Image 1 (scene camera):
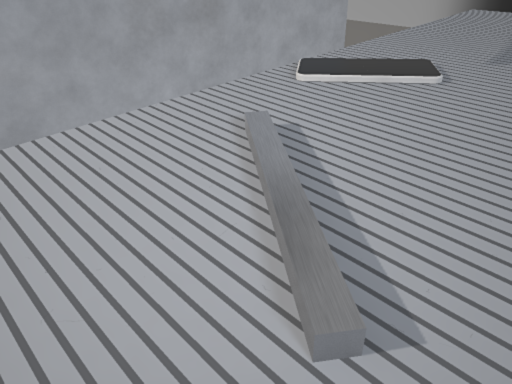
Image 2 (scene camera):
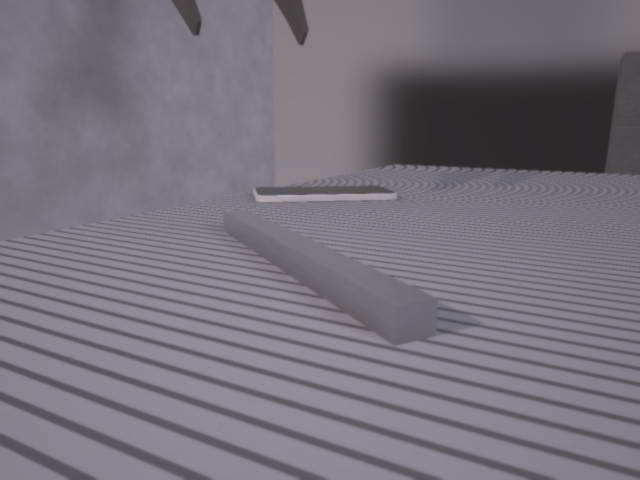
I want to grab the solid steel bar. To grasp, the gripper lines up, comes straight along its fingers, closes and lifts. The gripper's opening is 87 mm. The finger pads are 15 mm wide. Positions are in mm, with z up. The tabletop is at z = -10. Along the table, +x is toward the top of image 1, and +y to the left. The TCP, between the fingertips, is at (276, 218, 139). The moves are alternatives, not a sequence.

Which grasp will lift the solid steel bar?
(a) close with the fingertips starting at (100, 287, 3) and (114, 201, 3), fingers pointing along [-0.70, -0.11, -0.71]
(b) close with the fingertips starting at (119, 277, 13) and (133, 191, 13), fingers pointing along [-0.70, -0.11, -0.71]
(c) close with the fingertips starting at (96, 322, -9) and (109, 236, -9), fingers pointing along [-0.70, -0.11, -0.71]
(a)

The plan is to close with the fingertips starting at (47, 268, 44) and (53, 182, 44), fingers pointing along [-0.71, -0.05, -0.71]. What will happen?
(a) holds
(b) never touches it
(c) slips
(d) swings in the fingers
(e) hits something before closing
b

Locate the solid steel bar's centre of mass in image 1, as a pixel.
(281, 189)

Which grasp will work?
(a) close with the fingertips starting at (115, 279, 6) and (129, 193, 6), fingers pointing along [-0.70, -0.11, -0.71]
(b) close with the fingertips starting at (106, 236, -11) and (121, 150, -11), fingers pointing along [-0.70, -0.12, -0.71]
(a)

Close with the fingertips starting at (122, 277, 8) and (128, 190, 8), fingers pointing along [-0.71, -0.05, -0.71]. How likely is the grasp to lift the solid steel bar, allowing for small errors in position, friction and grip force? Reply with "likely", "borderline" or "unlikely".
borderline

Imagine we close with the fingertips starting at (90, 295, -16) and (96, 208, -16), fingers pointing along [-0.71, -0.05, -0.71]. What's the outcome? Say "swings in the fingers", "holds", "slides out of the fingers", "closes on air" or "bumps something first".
bumps something first

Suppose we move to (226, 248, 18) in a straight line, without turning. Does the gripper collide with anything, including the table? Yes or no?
No

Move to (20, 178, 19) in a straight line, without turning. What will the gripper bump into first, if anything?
Nothing
